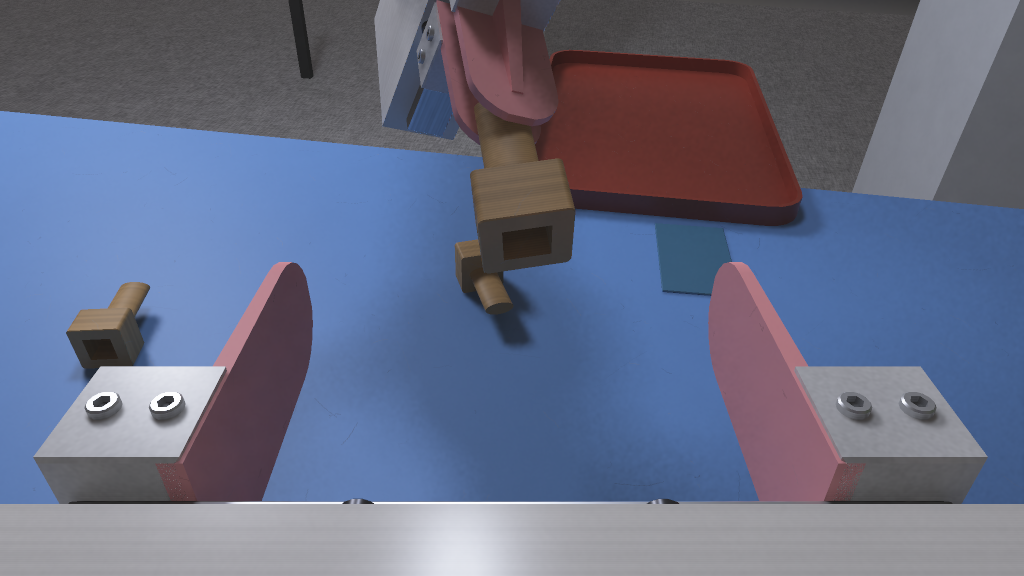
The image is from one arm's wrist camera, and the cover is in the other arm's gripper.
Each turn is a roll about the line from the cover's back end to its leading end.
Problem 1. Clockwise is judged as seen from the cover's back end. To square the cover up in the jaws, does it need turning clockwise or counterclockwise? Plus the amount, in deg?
26 degrees counterclockwise
